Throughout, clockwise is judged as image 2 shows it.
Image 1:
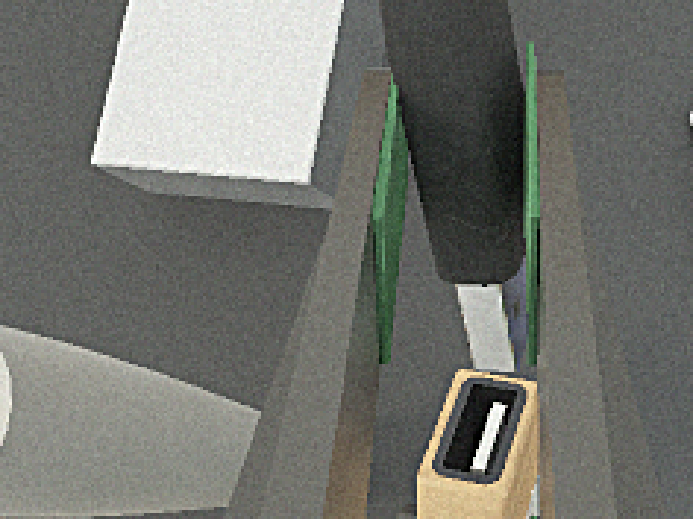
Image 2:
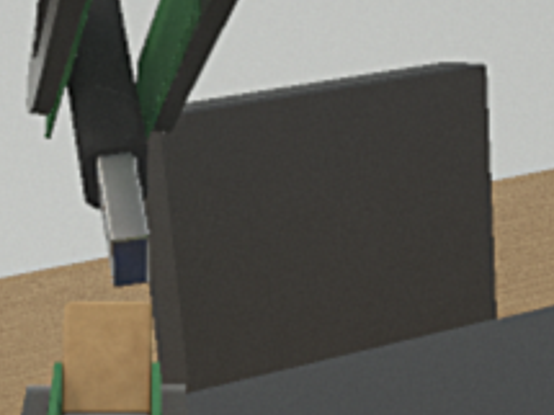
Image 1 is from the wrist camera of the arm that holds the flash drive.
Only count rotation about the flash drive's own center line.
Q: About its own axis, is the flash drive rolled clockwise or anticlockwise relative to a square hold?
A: Anticlockwise
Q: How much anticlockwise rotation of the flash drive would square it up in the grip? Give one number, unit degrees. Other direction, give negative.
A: -14
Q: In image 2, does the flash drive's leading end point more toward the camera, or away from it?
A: Toward
